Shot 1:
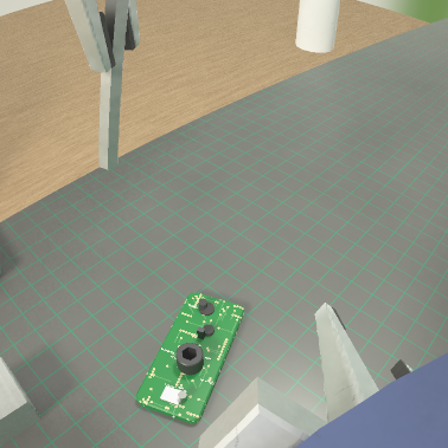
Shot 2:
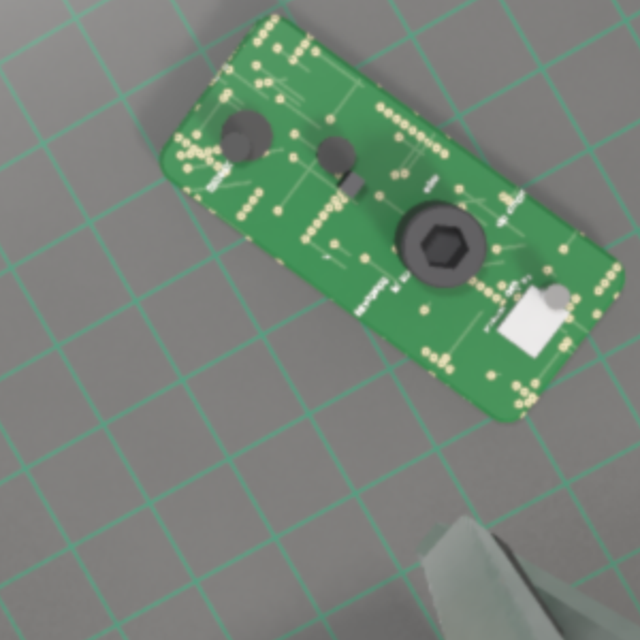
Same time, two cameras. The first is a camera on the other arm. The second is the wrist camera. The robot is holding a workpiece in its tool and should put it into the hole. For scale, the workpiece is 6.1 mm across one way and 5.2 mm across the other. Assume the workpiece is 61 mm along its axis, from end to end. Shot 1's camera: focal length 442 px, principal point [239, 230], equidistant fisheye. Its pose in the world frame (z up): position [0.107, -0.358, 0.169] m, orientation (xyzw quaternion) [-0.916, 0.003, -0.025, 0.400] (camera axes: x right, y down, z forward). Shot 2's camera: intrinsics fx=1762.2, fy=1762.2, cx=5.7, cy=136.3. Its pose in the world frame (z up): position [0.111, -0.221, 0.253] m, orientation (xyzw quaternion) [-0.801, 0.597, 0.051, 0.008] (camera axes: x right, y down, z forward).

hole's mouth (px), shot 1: [189, 353]
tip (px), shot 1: [108, 164]
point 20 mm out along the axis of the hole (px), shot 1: [187, 326]
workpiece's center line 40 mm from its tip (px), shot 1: [115, 28]
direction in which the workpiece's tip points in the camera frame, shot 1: [-0.19, 0.73, 0.66]
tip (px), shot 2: [449, 555]
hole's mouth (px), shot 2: [444, 246]
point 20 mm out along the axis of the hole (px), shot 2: [469, 264]
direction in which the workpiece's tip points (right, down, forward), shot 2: [0.06, 0.10, 0.99]
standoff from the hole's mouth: 87.1 mm
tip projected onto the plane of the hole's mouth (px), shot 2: [347, 373]
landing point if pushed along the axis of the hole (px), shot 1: [142, 337]

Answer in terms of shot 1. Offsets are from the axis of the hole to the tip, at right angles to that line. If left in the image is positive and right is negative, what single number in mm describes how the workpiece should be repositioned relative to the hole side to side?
-18.2 mm

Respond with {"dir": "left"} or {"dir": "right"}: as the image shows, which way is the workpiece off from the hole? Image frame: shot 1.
{"dir": "left"}

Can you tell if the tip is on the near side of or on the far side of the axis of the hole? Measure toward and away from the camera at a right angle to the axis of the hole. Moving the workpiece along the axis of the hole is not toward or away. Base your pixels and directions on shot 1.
far side

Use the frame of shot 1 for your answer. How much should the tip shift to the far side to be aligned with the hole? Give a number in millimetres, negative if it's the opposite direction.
-11.4

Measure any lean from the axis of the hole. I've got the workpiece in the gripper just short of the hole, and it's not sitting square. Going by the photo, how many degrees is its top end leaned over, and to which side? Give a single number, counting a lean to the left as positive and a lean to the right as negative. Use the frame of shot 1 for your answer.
-9°

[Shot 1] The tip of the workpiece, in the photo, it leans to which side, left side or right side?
left

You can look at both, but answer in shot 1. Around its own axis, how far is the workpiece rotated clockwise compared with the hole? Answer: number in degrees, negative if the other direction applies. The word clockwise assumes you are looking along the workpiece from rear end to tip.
2

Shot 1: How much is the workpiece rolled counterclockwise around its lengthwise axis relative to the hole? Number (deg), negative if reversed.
-2
